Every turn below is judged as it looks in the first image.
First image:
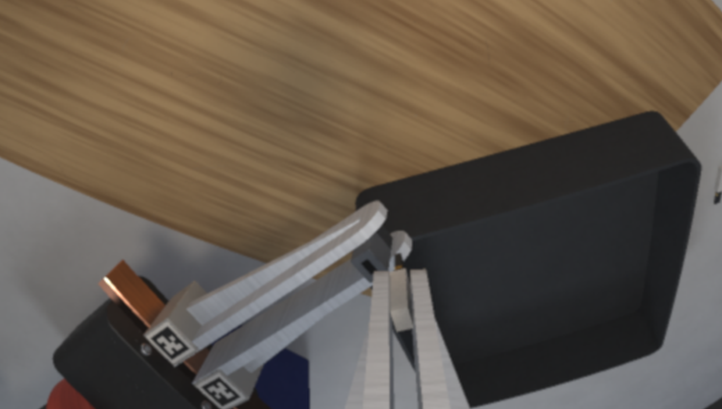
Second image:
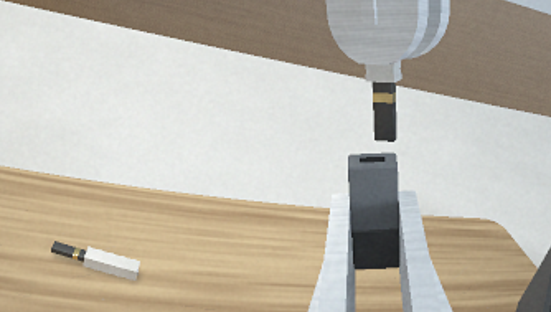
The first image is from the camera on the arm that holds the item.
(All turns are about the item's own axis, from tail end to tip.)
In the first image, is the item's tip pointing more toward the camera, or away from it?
Away
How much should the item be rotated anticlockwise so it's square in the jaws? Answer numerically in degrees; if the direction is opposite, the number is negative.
-13
